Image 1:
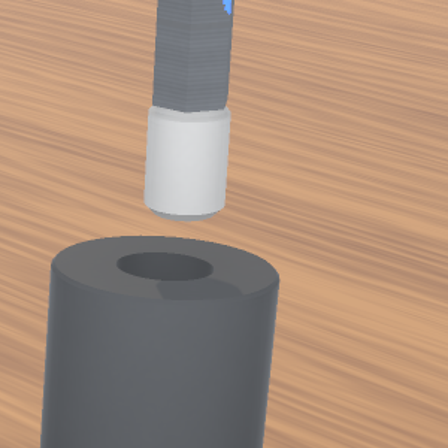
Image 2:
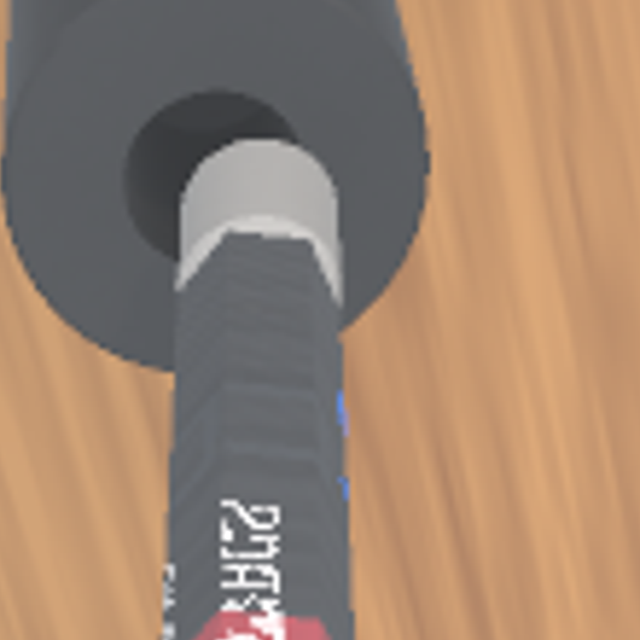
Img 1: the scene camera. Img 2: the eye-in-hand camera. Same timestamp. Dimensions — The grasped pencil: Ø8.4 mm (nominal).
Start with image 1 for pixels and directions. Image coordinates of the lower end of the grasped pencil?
(183, 211)
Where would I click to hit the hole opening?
(164, 266)
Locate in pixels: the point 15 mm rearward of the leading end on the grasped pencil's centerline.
(191, 71)
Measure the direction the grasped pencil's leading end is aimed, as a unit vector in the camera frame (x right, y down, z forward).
[0.01, 0.91, 0.42]
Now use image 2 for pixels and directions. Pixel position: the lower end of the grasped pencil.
(259, 205)
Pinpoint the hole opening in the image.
(214, 181)
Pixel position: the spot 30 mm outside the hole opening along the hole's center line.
(236, 416)
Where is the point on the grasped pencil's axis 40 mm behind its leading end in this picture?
(258, 578)
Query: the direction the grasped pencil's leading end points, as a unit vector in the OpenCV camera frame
[0.07, -0.62, 0.78]
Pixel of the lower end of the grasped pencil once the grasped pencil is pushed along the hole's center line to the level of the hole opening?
(254, 167)
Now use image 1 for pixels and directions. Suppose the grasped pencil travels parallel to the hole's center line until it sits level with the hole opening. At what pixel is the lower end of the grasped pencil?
(179, 262)
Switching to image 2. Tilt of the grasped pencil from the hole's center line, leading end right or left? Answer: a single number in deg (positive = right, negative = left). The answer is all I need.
3
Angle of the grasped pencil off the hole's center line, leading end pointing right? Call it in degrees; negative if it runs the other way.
3
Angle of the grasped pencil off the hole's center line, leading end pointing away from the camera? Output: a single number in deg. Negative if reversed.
-1
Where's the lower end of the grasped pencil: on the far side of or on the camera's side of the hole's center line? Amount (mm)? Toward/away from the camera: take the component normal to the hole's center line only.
Camera's side, 0.5 mm
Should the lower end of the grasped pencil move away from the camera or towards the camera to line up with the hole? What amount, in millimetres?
Away, 0.5 mm
